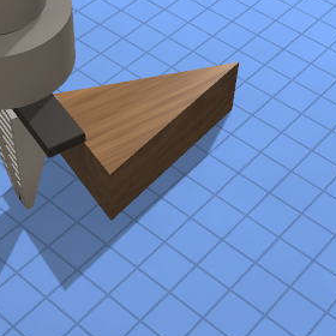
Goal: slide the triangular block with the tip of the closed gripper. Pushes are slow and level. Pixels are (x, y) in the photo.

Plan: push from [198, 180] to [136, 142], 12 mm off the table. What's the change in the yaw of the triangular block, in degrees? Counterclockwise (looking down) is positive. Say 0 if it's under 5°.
0
